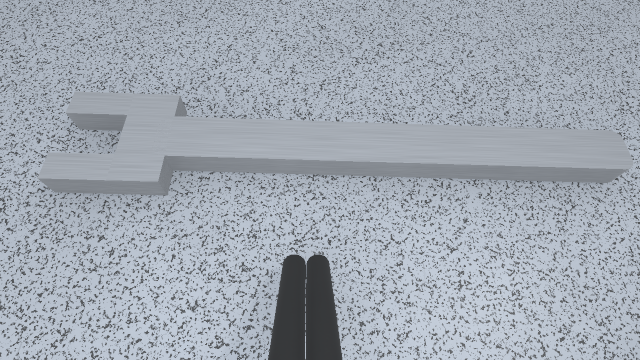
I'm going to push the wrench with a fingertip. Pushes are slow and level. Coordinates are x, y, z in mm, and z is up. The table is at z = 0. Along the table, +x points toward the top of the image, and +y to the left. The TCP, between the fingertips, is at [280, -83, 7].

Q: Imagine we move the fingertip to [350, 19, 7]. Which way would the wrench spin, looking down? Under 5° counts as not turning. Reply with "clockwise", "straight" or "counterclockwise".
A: clockwise
